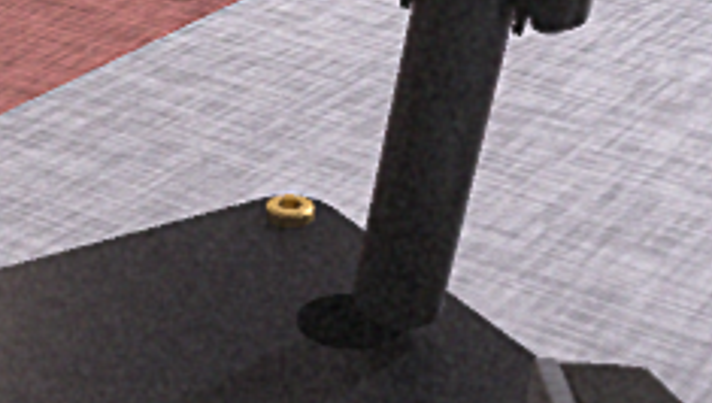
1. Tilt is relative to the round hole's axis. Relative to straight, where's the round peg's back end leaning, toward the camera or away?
It's leaning toward the camera.
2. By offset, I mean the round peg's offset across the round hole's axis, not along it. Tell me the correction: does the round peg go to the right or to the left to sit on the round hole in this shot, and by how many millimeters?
To the left, 4.4 millimeters
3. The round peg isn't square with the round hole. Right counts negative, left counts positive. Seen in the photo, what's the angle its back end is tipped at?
-7.7°
